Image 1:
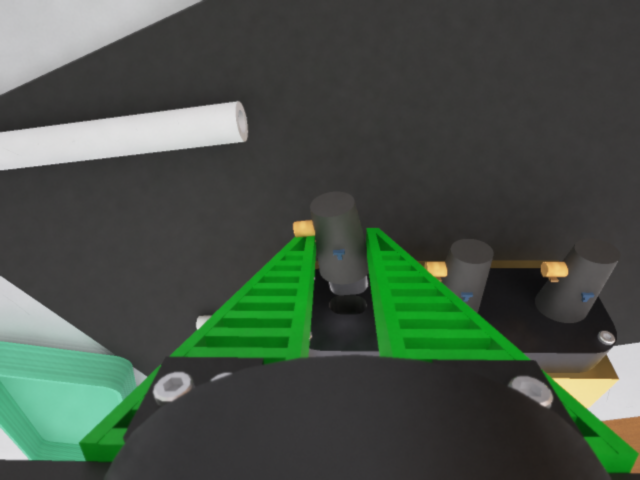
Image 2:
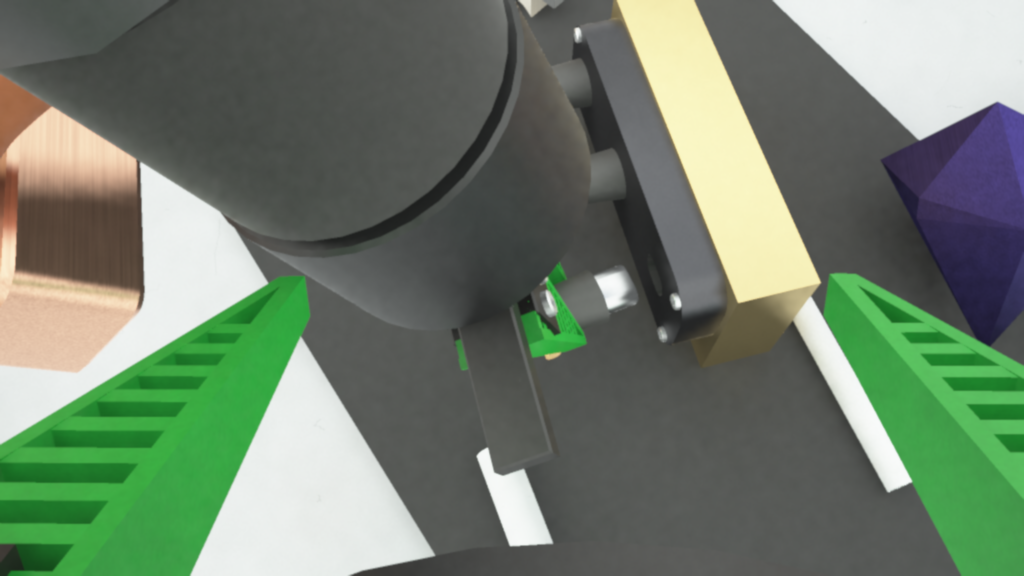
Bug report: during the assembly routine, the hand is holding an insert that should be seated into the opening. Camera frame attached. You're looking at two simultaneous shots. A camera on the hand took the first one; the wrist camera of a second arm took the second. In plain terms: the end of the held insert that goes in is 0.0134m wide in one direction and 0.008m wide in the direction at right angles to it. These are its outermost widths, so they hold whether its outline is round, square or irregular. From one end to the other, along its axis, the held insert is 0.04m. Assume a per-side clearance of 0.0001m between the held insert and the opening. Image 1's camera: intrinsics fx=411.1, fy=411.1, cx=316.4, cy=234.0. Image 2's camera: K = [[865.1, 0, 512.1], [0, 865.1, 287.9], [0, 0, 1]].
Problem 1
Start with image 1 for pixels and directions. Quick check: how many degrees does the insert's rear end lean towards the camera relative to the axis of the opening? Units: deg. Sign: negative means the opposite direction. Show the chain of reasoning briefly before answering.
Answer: If it were straight, the insert would be seen about 38° from end-on
It's seen about 37° from end-on
Its rear end leans 38 - 37 = 1° closer to the camera, so its tip points farther from the camera
=> 1
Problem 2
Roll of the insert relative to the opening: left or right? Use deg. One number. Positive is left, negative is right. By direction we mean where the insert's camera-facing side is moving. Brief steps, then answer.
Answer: Across its tip, its midline runs from (331, 287) to (366, 284)
Matched to the opening, that would run from (331, 287) to (366, 284)
So it's rolled about 0°
=> 0
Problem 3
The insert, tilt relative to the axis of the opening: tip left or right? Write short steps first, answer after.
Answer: Tip at (349, 286)
30 mm back along its center line: (337, 227)
If it were straight, that would be at (351, 225)
The difference has a component of 14.0 px left
At about 3.28 px/mm, that's 14.0 / 3.28 = 4.3 mm
Its rear end leans asin(4.3 / 30) = 8° that way, so its tip points right
=> Right
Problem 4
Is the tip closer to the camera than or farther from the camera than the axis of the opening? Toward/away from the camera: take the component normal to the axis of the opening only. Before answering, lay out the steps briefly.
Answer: Image 1: tip at (349, 286), opening at (348, 304)
Image 2: tip at (629, 283), opening at (654, 275)
Let g be the gap along the axis, d the offset away from image 1's camera, and s the offset to the right in image 1
s ≈ 0.1 mm
In image 1 it looks 6.6 mm out along the axis: 0.58 g + 0.82 d = 6.6
In image 2 it looks 8.2 mm out along the axis: 0.97 g + 0.24 d + 0.09 s = 8.2
Solving: g = 7.8 mm, d = 2.5 mm
=> Farther
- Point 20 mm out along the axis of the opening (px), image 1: (349, 269)
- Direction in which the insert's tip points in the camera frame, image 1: [0.18, 0.68, 0.71]
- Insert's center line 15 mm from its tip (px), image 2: (585, 300)
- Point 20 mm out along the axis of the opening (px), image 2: (592, 290)
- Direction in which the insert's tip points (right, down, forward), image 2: [0.92, -0.34, 0.18]
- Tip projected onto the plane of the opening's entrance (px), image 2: (653, 277)
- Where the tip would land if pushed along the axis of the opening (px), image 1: (348, 299)
